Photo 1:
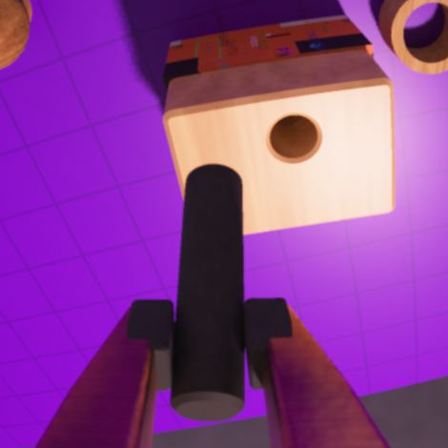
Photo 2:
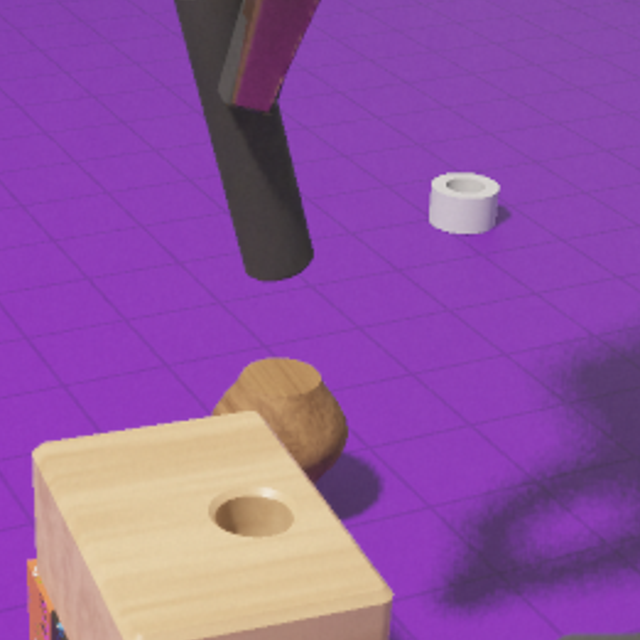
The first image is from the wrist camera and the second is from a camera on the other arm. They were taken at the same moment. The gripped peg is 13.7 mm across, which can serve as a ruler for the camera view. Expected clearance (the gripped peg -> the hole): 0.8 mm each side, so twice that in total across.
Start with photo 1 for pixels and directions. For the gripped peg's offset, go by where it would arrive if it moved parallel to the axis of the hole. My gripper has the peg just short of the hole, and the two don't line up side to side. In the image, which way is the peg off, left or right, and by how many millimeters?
Left, 23.1 mm
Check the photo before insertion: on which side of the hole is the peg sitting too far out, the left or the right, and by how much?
The left, 23.1 mm
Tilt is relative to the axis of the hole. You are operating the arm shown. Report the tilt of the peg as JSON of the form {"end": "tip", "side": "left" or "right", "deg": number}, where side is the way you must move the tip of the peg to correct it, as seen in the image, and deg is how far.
{"end": "tip", "side": "left", "deg": 4}
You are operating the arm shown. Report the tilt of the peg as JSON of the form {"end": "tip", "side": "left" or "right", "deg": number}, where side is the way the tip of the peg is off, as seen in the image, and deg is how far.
{"end": "tip", "side": "right", "deg": 4}
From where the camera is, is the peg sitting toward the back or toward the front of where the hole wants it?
front
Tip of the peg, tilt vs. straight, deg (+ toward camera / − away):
15°
